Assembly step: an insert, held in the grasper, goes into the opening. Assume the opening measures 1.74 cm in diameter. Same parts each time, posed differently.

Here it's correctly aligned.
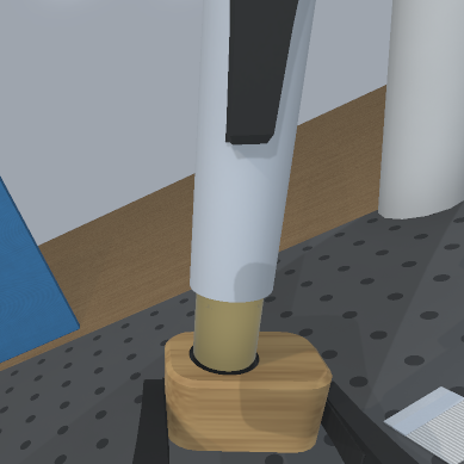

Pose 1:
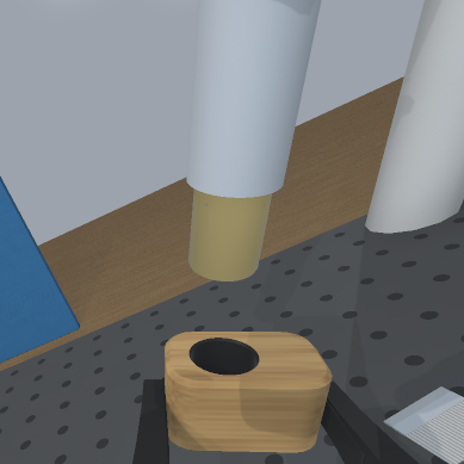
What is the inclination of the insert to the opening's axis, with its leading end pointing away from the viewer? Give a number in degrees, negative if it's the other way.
9

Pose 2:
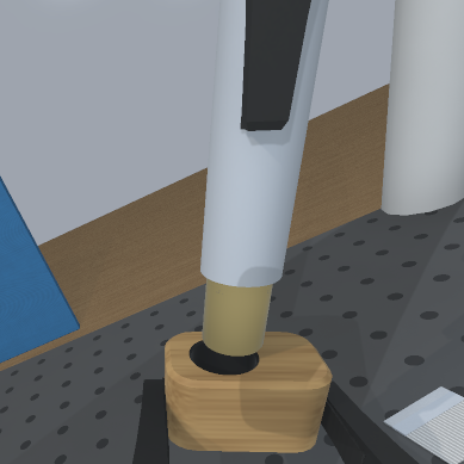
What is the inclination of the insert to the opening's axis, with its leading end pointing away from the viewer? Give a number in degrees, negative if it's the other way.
0

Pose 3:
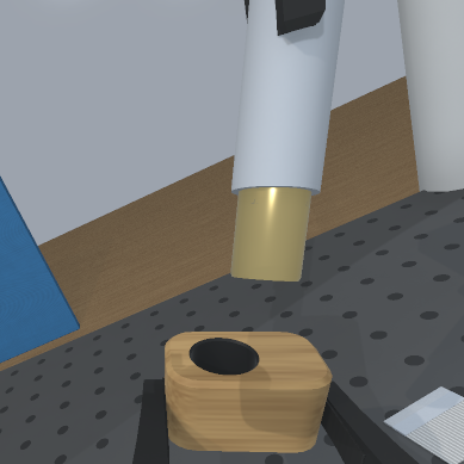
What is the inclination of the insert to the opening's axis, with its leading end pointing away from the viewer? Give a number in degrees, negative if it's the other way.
-20

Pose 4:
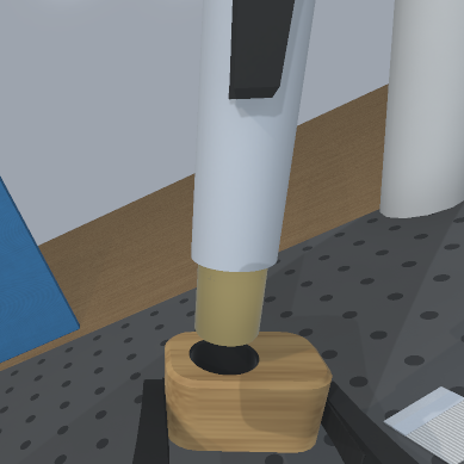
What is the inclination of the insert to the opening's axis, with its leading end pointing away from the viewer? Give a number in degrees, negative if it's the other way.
0

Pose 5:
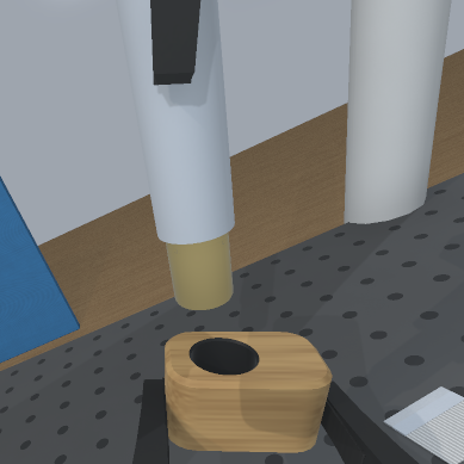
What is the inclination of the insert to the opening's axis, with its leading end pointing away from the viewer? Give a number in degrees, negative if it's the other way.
6

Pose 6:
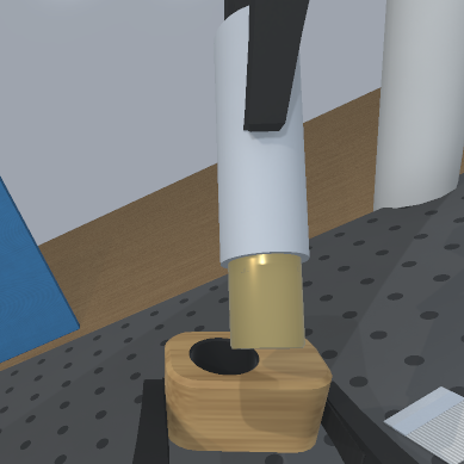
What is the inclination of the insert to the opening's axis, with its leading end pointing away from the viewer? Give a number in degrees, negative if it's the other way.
-32

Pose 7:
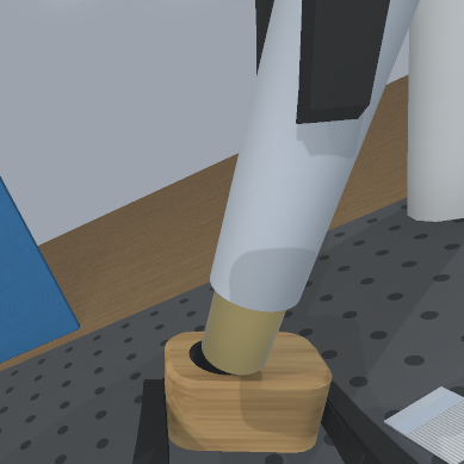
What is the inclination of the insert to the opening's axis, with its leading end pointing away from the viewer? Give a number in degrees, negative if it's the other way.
8
